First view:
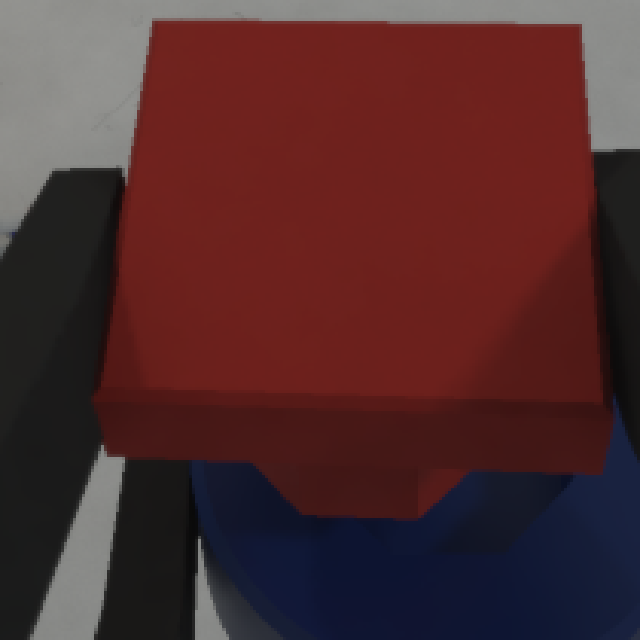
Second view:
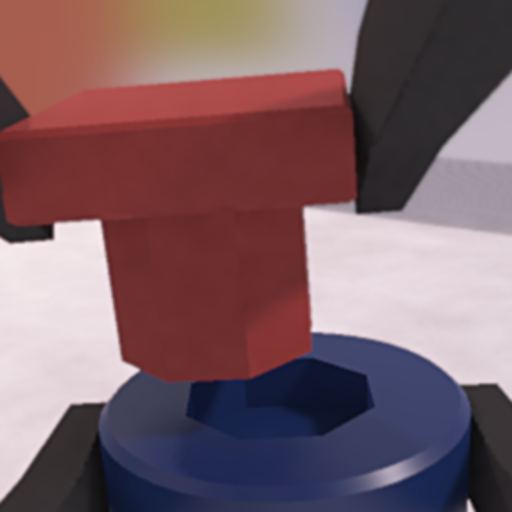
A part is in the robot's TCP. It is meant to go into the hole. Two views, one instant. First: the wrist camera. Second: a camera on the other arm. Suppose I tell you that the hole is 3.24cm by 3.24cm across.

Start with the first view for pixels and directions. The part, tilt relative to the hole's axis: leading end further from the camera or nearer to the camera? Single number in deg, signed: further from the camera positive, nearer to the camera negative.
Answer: 1
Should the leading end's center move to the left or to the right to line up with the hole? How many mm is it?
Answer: Right, 9.7 mm
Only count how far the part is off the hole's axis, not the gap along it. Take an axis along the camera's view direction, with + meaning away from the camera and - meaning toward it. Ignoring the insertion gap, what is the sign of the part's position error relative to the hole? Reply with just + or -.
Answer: -
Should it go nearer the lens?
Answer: No
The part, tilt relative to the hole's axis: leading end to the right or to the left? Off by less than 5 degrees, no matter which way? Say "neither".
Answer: neither
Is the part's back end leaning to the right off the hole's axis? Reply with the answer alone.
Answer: No
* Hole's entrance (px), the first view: (439,430)
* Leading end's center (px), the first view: (363,392)
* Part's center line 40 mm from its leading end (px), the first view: (357,199)
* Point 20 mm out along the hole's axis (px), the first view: (447,348)
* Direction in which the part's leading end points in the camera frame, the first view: [0.06, 0.67, 0.74]
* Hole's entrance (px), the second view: (279,394)
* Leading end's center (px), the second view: (219,341)
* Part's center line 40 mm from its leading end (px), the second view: (193,106)
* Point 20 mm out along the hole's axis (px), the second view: (273,287)
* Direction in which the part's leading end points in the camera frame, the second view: [0.09, 0.93, 0.35]
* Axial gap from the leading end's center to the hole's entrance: 11.1 mm
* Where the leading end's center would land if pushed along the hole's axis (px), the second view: (224,399)
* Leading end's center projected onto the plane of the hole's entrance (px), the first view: (362,436)
